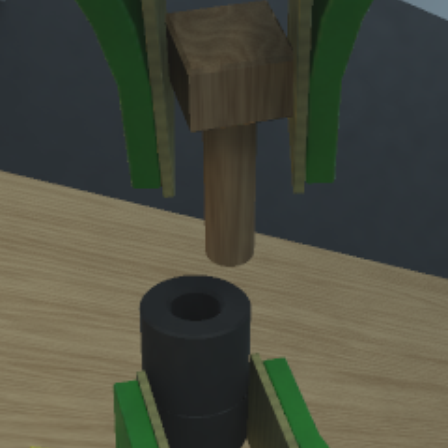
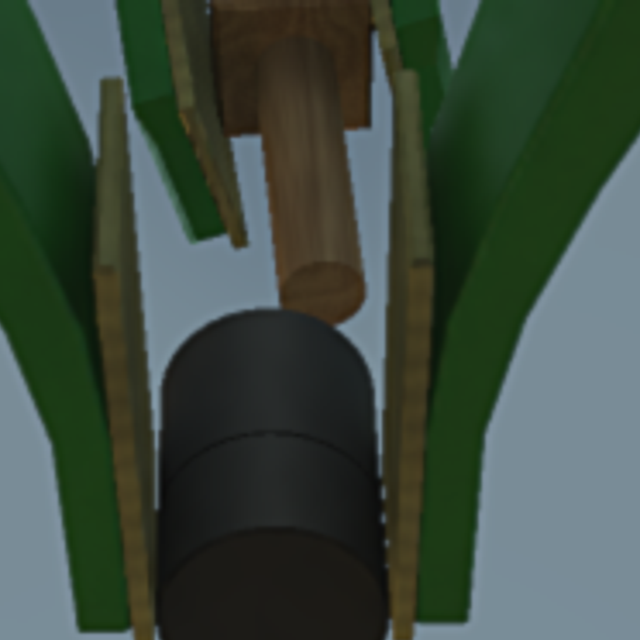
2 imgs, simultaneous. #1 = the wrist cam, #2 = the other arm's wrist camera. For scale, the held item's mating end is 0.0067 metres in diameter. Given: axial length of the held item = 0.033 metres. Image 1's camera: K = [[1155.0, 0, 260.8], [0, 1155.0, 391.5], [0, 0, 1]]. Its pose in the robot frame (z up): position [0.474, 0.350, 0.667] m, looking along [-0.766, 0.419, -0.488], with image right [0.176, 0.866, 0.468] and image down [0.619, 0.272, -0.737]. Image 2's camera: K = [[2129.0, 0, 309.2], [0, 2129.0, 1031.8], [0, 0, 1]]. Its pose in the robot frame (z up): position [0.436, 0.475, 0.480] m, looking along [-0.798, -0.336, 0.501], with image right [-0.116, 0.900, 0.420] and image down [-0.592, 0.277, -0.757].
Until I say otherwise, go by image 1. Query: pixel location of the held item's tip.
x=229, y=250
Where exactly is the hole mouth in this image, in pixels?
x=195, y=303
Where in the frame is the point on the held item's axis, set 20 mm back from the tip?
x=229, y=128
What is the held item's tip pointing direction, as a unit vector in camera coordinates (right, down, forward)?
[-0.02, 0.66, 0.75]
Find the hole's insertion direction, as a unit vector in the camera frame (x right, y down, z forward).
[-0.03, 0.78, 0.62]
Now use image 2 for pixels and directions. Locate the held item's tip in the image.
x=322, y=295
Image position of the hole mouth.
x=267, y=398
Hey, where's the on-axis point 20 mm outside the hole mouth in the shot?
x=263, y=240
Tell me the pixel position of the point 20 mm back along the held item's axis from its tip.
x=299, y=111
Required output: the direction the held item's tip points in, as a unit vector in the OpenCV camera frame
[0.09, 0.89, -0.45]
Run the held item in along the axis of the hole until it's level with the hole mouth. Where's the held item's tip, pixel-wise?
x=326, y=372
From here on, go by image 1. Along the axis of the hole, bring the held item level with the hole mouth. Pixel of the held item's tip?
x=229, y=307
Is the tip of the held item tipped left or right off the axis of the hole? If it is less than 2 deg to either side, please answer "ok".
ok
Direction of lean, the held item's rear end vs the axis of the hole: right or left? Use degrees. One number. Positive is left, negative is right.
1
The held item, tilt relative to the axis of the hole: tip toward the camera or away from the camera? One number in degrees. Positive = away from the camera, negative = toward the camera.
10
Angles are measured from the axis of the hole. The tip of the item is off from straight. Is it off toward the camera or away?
away
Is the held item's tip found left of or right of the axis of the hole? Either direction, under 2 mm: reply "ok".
right
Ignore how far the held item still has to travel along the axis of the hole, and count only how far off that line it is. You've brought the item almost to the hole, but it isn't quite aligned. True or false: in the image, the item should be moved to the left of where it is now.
True
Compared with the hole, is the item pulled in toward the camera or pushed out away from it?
Pulled in
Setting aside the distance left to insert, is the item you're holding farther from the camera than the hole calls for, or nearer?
Nearer
